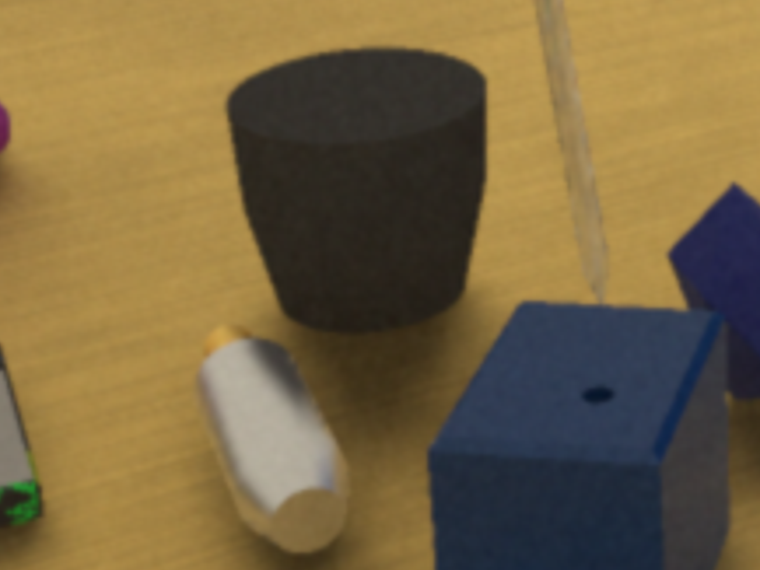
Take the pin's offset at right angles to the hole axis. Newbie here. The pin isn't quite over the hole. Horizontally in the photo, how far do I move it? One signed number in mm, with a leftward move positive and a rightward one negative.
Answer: +1 mm

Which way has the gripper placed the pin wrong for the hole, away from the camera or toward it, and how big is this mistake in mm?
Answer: Toward the camera, 5 mm.

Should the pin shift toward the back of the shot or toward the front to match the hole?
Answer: Toward the back

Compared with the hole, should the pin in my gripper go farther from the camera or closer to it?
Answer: It should go farther from the camera.

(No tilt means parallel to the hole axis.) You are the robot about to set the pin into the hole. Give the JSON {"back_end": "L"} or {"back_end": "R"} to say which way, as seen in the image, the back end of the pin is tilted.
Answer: {"back_end": "L"}

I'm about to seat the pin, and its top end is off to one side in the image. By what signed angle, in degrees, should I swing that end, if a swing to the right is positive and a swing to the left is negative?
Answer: 7°

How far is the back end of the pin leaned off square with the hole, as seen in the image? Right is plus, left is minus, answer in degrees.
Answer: -7°
